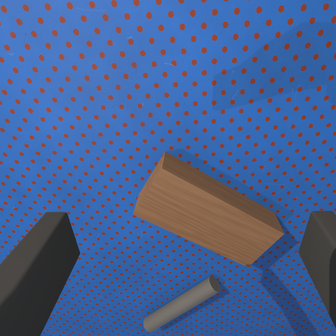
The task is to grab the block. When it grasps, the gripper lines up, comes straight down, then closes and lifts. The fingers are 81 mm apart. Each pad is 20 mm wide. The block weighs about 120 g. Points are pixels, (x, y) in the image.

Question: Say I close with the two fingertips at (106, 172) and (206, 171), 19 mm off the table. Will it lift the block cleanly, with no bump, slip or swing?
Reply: No
